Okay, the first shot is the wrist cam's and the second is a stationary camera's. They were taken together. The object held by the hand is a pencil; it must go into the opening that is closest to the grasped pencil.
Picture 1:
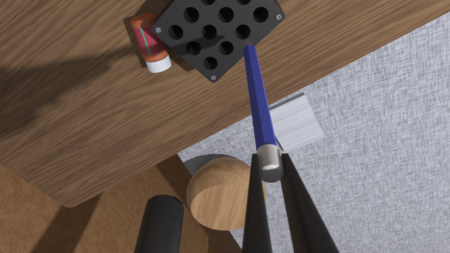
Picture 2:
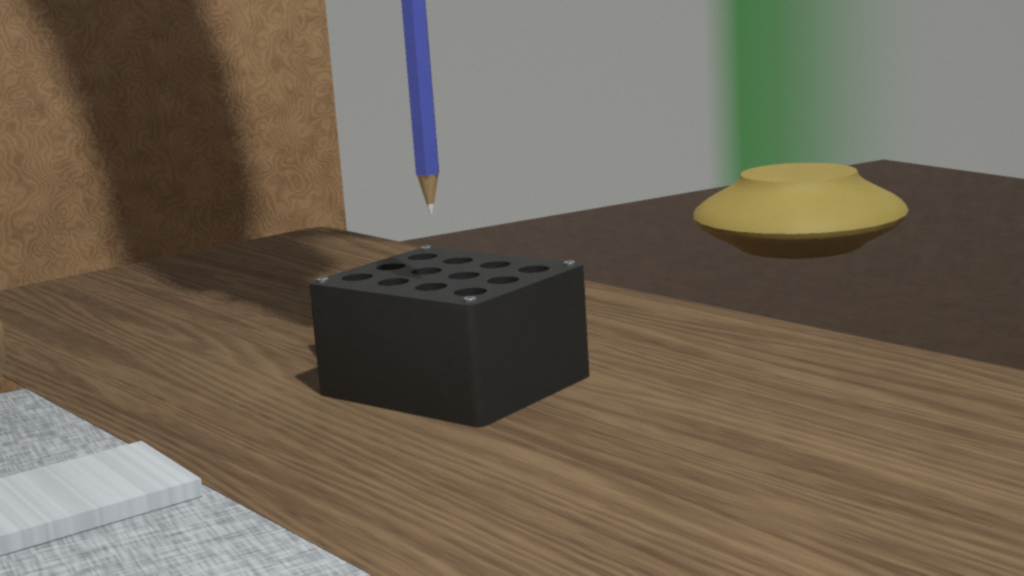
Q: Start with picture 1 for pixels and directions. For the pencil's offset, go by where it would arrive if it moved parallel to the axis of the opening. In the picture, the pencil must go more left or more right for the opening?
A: More left

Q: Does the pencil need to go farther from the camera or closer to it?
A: Farther from the camera, by 1.8 mm.

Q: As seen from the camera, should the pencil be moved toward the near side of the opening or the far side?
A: far
